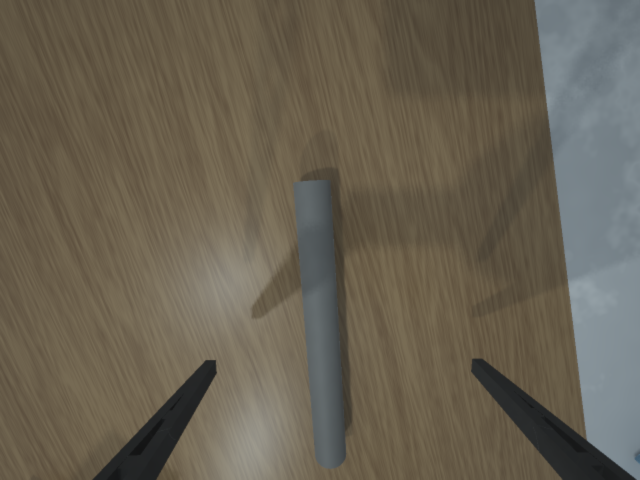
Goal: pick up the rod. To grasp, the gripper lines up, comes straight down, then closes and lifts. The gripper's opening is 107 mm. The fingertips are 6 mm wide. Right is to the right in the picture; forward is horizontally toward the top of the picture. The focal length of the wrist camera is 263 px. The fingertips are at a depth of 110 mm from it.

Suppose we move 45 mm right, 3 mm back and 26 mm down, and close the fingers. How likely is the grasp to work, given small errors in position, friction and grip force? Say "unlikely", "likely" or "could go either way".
unlikely

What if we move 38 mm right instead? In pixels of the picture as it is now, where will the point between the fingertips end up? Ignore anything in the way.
(434, 365)

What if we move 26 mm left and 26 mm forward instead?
(281, 307)

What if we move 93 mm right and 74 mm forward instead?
(594, 186)
